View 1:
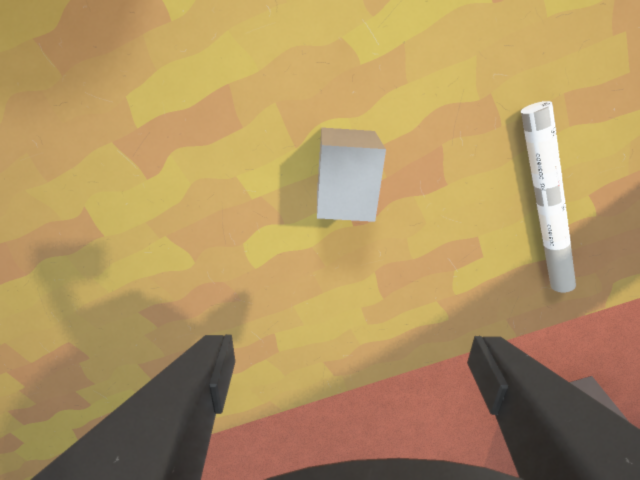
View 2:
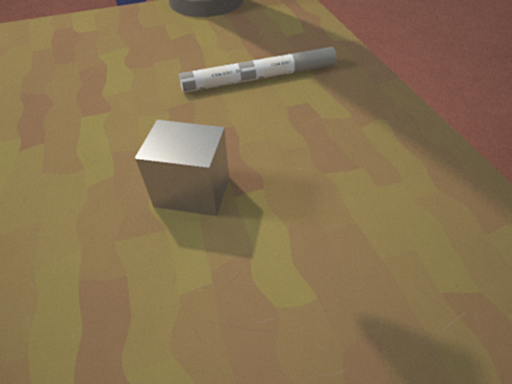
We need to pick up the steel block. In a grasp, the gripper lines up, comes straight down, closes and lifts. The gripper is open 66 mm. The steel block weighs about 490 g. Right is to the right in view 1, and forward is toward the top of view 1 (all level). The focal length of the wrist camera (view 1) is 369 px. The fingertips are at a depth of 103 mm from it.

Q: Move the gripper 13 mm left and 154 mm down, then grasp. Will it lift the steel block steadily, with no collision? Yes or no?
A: No

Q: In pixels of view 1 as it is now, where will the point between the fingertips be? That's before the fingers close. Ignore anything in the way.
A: [312, 172]

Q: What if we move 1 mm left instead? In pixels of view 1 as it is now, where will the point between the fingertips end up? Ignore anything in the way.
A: [349, 348]

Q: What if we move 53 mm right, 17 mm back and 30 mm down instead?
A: [487, 321]

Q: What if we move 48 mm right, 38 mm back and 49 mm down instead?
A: [446, 329]
